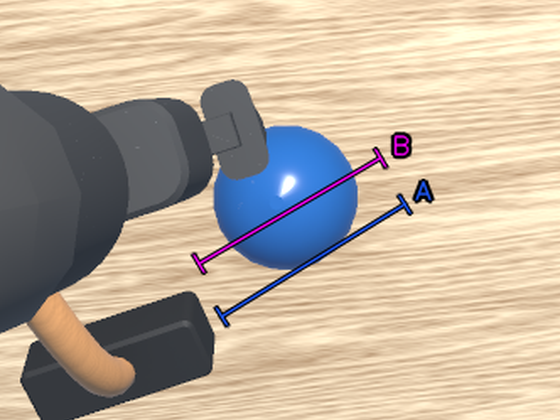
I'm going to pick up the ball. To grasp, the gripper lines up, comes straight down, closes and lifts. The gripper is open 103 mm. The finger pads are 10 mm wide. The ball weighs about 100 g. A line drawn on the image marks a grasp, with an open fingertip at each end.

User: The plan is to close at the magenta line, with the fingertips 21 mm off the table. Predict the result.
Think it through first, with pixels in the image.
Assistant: Open fingertips: (199, 263) and (380, 158)
Way in: clear.
The fingers overlap it by 48 mm from their tips.
Width at the pads: 69 mm
Once gripped, the pads press on it head-on.
Weight: about 100 g
Center of mass: (285, 197), 7 mm horizontally from the middle of where it's gripped
The pads can hold that.
Answer: It's held firmly, and lifts cleanly.
